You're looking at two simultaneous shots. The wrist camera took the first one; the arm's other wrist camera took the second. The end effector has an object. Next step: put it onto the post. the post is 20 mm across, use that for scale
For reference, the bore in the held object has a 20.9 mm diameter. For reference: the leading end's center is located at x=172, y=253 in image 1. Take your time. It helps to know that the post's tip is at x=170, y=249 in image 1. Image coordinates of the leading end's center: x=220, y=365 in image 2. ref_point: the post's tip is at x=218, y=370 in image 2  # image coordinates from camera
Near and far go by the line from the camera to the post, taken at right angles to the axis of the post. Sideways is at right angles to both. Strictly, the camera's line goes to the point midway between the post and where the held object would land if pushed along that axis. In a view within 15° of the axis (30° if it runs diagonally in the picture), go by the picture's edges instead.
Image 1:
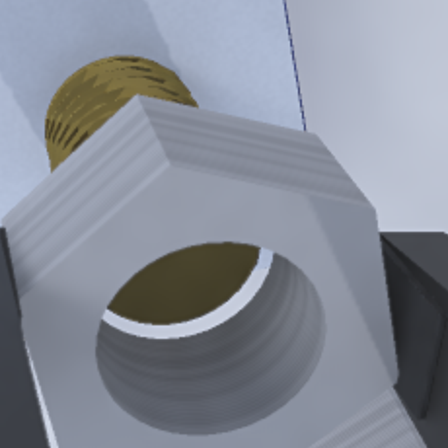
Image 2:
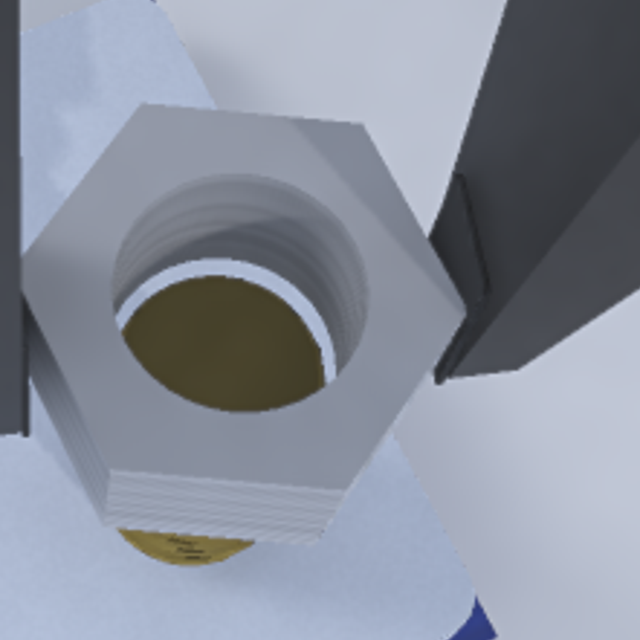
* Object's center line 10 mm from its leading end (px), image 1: x=193, y=303
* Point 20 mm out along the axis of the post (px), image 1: x=214, y=355
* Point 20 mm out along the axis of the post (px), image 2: x=242, y=282
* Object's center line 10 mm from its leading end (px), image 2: x=231, y=323
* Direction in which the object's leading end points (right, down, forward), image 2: [-0.05, 0.29, 0.96]
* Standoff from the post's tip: 1.1 mm
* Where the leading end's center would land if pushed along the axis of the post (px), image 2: x=219, y=369
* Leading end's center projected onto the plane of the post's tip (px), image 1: x=170, y=248
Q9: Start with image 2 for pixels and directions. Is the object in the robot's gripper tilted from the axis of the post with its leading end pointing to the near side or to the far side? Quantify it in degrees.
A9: 0 degrees
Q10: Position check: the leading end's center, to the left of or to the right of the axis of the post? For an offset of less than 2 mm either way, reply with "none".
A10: none
